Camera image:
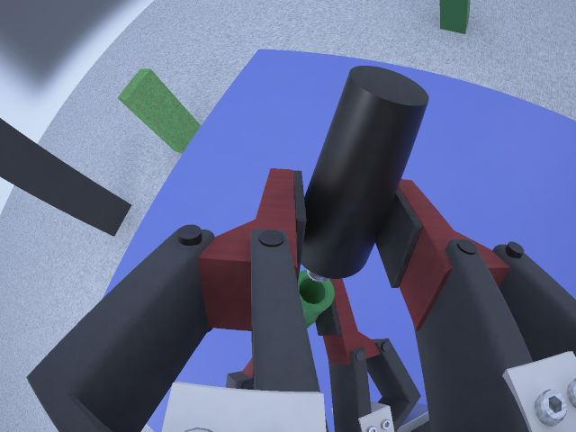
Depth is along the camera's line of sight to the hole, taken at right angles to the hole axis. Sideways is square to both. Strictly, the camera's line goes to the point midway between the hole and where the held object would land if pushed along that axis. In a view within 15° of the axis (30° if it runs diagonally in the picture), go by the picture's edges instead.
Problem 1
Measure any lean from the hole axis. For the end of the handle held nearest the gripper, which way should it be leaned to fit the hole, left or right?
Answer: right
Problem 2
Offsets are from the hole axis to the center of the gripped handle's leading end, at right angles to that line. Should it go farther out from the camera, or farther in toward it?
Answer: Farther in toward the camera, 2.3 mm.
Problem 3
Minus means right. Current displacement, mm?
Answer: 3.2 mm
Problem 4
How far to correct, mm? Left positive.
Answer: -3.2 mm
